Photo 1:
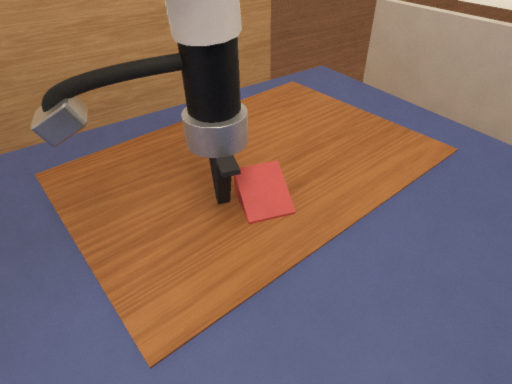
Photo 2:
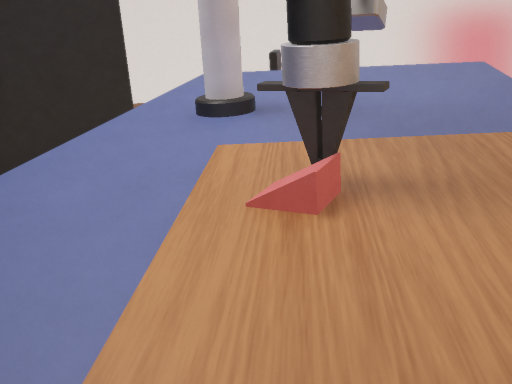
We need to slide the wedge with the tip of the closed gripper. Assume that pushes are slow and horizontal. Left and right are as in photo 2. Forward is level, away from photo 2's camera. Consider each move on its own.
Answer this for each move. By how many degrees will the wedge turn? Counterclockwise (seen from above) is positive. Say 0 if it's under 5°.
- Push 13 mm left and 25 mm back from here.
0
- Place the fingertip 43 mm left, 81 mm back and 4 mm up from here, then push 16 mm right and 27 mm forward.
0
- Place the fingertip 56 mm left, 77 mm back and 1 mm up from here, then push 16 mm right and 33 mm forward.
-15
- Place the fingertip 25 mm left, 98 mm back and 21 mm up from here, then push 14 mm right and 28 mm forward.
10
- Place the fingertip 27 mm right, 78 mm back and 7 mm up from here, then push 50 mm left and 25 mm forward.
-21
